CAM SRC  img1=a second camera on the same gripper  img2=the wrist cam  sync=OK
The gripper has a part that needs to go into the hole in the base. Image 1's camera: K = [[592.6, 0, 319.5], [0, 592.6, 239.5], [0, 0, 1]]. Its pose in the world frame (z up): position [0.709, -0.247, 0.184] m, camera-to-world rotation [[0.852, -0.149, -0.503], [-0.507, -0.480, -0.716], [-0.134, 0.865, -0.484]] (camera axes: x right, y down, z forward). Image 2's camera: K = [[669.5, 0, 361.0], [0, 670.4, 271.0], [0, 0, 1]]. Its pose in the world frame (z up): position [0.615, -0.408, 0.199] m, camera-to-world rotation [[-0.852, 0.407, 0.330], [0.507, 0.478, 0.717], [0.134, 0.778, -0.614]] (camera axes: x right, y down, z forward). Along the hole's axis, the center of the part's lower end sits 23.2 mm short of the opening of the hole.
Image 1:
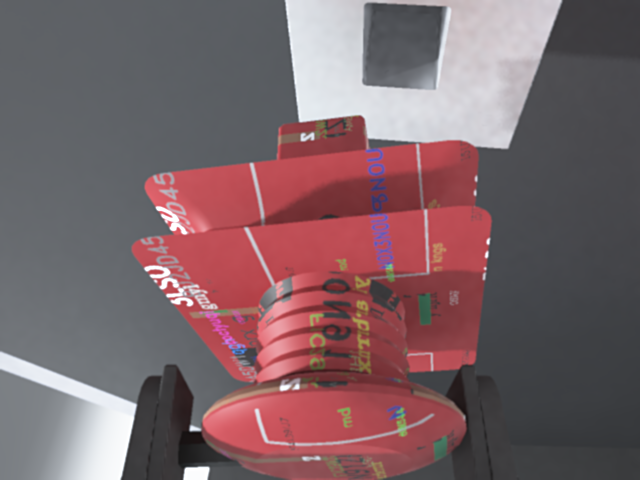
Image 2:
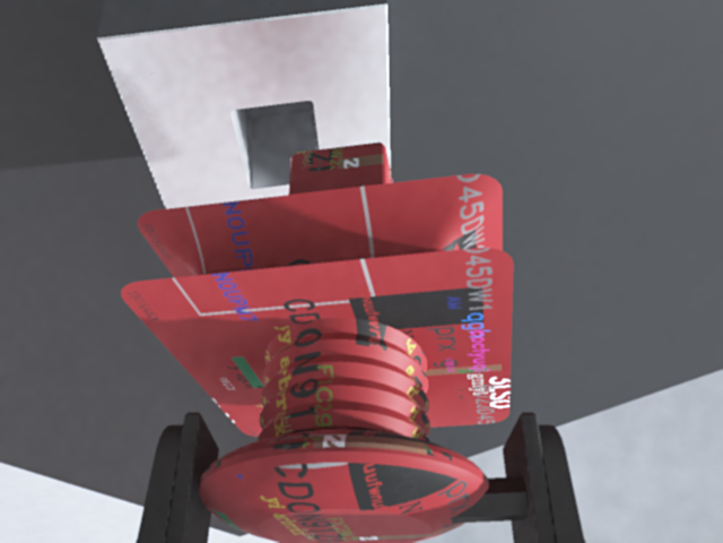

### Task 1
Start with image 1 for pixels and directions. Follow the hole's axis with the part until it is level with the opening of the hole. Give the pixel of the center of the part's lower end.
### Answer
(342, 74)
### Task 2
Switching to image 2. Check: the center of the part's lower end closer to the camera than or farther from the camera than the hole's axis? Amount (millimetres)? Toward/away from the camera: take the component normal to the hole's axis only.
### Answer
closer, 8.5 mm
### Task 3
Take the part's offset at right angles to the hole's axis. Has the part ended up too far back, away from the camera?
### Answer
No
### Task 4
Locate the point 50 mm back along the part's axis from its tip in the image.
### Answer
(345, 448)
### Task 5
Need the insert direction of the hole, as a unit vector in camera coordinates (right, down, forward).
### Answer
[-0.13, -0.78, 0.61]
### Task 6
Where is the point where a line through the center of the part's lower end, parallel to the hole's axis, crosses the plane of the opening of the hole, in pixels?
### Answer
(335, 109)
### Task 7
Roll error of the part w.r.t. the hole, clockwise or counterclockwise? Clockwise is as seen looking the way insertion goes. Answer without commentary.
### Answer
counterclockwise
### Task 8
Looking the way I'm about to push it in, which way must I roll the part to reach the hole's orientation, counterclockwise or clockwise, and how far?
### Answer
Clockwise, 7°.
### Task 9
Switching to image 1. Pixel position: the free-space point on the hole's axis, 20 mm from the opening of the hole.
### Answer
(396, 122)
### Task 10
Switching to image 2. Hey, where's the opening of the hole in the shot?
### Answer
(279, 147)
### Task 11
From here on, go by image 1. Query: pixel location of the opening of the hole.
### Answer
(403, 49)
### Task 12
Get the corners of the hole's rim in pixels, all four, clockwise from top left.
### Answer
(363, 2), (451, 6), (437, 90), (362, 85)
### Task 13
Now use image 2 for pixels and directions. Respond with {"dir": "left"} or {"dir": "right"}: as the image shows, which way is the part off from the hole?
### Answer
{"dir": "right"}
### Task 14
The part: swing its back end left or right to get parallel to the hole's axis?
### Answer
right
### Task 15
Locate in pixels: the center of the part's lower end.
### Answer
(349, 187)
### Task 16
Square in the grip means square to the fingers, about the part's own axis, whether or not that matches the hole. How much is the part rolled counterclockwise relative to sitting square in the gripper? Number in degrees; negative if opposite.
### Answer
10
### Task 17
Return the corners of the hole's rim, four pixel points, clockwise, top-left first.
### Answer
(229, 110), (313, 99), (323, 180), (249, 189)
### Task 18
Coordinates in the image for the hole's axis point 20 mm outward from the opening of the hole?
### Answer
(285, 214)
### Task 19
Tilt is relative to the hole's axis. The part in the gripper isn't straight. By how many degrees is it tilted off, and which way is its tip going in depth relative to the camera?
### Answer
4°, tip toward the camera
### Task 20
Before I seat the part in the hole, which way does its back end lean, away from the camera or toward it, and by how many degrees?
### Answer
Away from the camera, by 4 degrees.
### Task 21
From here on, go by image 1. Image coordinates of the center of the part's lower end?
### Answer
(330, 156)
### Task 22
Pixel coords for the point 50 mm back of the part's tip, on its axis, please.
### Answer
(332, 390)
